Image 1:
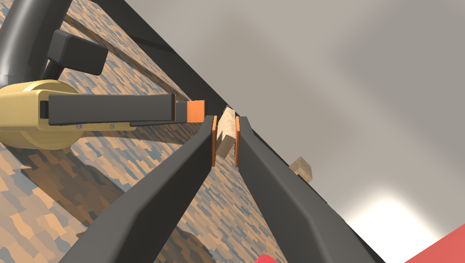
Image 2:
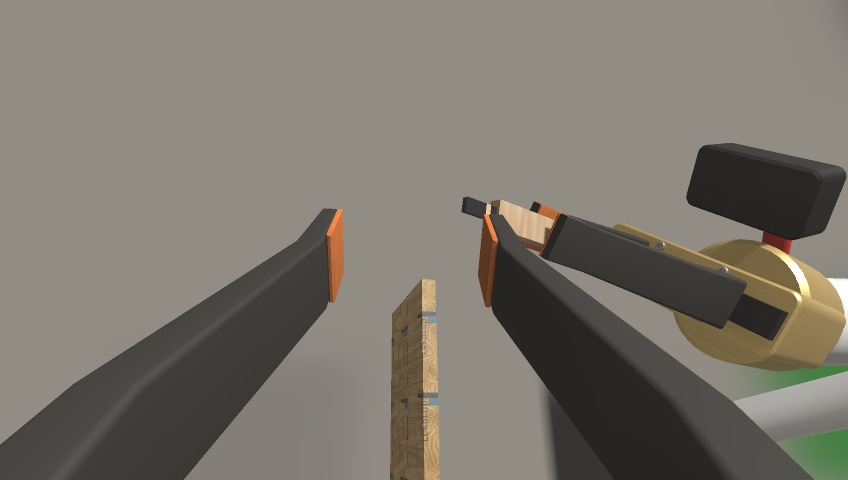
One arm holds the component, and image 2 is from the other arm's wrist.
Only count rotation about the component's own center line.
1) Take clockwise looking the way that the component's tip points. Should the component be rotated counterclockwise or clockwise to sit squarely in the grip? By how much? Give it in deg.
26.0° counterclockwise
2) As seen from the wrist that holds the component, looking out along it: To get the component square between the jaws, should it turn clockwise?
No
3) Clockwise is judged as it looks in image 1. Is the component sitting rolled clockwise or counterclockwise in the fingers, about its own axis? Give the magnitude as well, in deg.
26.0° clockwise
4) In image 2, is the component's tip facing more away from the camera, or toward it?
Toward
